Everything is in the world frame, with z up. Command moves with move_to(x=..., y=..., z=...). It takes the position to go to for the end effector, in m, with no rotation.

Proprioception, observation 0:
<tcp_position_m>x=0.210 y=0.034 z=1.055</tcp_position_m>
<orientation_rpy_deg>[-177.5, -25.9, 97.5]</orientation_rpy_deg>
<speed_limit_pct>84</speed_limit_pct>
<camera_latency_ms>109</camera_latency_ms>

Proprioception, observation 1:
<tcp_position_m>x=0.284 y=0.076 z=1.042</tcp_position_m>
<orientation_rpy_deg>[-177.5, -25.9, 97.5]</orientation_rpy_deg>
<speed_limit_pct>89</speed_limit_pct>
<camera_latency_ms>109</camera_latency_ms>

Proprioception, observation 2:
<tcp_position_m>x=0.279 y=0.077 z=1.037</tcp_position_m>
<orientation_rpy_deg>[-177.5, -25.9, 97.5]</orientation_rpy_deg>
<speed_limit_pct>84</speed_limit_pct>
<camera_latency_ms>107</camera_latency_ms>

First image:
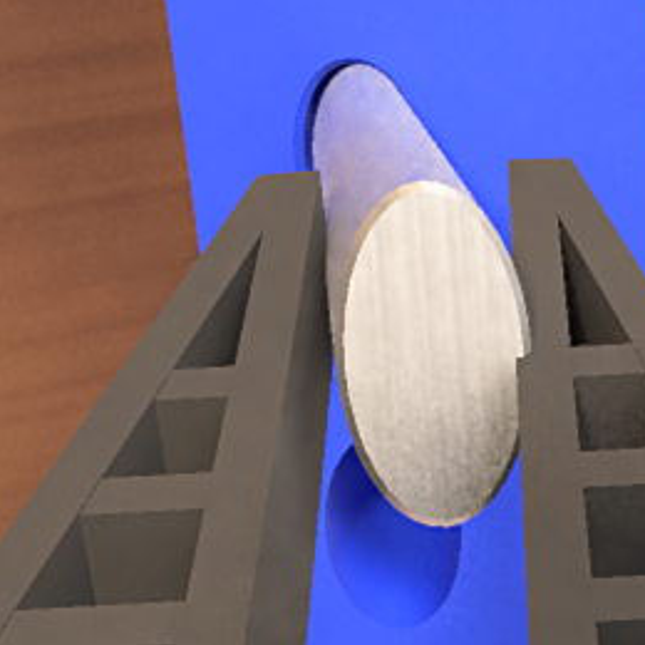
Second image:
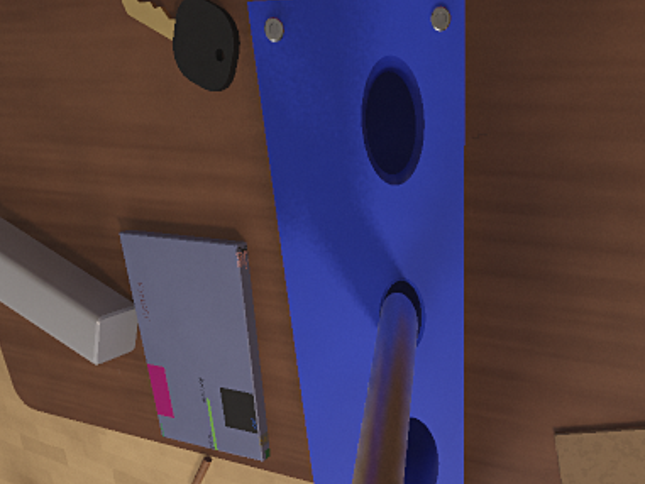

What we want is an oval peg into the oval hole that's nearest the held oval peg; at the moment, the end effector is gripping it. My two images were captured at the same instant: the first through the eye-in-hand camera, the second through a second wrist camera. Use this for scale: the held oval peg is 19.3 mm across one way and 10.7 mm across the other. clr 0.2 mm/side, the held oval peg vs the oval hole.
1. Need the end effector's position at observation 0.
x=0.210 y=0.034 z=1.055

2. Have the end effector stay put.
move_to(x=0.279, y=0.077, z=1.037)

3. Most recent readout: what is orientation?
[-177.5, -25.9, 97.5]
